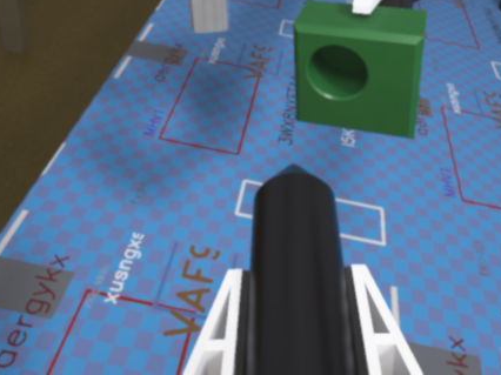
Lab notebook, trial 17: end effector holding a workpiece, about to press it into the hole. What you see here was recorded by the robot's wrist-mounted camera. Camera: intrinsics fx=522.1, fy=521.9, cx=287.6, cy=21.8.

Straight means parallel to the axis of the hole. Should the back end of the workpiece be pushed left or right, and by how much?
Left, 17°
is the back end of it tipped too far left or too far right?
right
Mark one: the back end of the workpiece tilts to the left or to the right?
right
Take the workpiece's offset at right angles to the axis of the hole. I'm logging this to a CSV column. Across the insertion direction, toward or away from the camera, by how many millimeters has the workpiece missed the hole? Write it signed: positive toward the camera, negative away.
5.3
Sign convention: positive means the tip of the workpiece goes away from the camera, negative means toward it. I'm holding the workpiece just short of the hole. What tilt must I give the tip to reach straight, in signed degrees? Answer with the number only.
-6
